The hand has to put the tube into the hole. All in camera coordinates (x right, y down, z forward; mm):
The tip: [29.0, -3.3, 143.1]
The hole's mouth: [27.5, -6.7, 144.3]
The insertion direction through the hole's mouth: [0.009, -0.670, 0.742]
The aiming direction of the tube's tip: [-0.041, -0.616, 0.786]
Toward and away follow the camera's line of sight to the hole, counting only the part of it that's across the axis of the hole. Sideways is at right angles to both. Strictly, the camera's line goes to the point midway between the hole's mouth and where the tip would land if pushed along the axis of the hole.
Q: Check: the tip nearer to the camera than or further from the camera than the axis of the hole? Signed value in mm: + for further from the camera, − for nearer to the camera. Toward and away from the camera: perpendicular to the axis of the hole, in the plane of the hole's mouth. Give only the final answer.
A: 2
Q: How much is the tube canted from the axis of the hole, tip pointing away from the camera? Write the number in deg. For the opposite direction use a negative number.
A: 3
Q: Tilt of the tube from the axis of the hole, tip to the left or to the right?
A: Left
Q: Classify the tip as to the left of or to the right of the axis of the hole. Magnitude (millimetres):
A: Right, 1 mm
